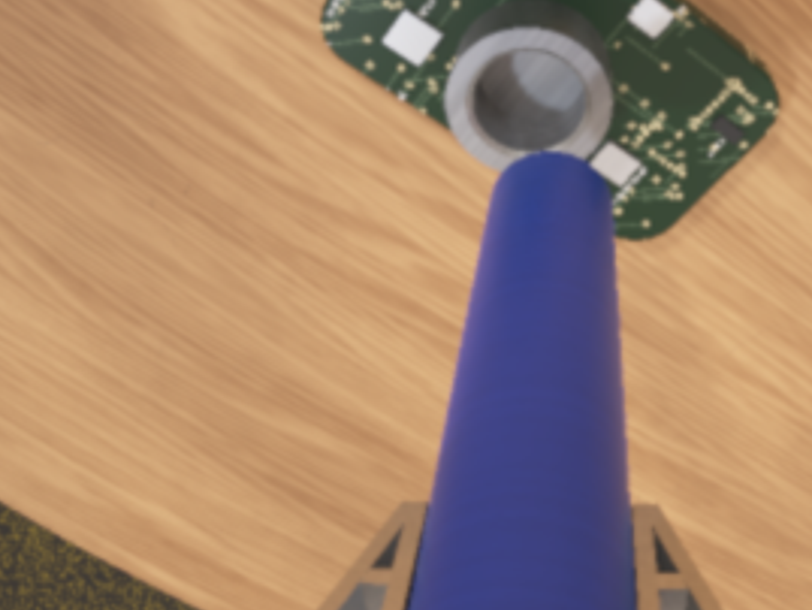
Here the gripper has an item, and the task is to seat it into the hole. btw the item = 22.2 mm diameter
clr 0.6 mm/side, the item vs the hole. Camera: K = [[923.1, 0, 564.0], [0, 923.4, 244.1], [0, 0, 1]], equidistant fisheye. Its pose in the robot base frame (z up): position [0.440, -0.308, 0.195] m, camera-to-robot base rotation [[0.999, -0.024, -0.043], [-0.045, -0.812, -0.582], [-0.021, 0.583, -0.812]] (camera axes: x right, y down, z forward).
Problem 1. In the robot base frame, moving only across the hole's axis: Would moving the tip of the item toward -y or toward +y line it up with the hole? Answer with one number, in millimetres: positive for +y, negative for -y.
6.0

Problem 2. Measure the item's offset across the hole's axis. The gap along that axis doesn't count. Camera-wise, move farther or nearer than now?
Nearer

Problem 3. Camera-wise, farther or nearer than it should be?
Farther

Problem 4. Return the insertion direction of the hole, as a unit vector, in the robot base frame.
[0.00, 0.00, -1.00]

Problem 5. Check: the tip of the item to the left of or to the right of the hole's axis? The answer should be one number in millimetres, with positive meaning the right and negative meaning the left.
6.0

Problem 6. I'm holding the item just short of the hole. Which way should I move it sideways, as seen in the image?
Left.

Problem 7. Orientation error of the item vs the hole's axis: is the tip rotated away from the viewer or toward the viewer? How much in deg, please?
Away, 8°

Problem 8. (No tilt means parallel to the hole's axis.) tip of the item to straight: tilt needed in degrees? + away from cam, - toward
-8°

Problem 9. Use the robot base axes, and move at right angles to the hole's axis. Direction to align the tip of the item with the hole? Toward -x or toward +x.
-x

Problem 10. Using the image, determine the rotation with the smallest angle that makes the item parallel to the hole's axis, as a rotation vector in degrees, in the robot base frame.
[8, -1, 0]

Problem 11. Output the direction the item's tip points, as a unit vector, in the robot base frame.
[-0.01, -0.13, -0.99]
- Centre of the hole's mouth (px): (528, 105)
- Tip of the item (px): (550, 207)
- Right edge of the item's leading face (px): (612, 213)
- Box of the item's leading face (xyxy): [489, 150, 612, 261]
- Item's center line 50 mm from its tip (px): (539, 371)
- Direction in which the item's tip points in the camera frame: [0.02, -0.47, 0.88]
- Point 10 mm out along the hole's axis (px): (525, 128)
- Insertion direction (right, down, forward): [0.02, -0.58, 0.81]
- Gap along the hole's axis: 29.1 mm
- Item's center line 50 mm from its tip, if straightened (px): (539, 407)
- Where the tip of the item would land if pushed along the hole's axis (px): (555, 130)
